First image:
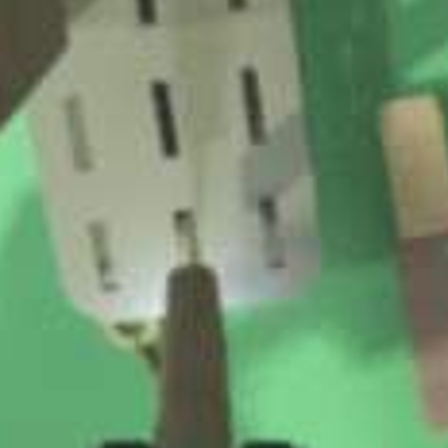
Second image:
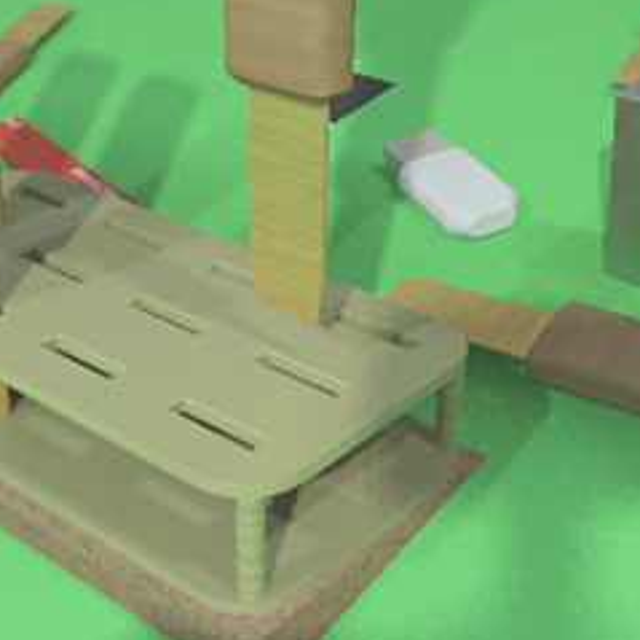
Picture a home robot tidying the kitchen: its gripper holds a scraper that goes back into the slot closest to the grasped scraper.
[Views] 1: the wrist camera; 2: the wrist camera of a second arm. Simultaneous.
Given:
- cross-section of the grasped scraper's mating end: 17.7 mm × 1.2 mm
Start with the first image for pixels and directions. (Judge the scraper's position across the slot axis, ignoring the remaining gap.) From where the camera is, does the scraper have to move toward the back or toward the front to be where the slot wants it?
back
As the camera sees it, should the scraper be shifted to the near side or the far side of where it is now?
the far side
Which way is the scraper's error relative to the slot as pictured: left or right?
Right
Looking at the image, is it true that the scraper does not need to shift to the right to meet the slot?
Yes
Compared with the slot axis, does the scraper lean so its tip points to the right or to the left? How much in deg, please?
0°
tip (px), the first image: (197, 234)
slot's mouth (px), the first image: (187, 245)
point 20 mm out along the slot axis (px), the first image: (186, 276)
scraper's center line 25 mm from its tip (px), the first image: (197, 275)
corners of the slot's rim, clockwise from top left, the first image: (173, 211), (189, 208), (201, 278), (185, 280)
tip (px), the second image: (287, 312)
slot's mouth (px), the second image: (300, 372)
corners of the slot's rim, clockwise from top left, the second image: (252, 358), (267, 350), (351, 386), (336, 396)
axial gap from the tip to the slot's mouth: 9 mm
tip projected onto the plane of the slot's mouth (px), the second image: (287, 354)
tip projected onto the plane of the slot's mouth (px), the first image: (197, 221)
